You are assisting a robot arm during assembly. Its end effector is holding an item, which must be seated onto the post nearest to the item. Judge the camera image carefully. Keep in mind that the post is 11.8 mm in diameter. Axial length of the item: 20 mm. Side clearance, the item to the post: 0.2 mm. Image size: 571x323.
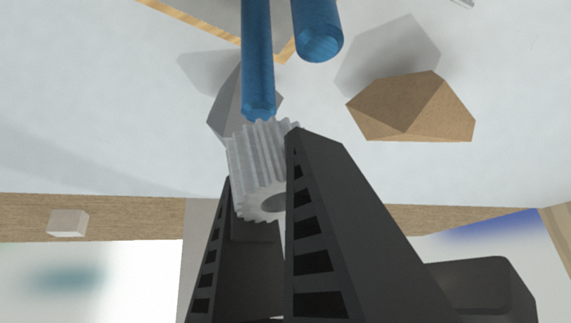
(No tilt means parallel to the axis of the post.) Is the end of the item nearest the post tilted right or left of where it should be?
left

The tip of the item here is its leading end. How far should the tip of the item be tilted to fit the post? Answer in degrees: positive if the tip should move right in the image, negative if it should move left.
+9.6°

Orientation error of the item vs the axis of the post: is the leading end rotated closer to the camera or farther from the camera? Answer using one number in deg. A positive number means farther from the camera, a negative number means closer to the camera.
9.0

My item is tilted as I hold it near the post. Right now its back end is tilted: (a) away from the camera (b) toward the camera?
b

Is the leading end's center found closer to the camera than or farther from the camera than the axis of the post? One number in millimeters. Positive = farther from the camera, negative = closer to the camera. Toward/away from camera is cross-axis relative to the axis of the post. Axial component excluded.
2

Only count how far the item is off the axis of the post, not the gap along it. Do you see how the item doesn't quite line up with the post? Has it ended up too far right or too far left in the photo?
It's ended up too far right.

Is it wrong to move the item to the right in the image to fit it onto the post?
Yes
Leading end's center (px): [267, 145]
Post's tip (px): [259, 116]
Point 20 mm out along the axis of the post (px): [260, 172]
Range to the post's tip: 9.0 cm
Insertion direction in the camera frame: [-0.07, -0.90, 0.42]
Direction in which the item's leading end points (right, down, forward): [-0.24, -0.81, 0.54]
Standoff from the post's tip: 10 mm
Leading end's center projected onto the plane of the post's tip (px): [266, 118]
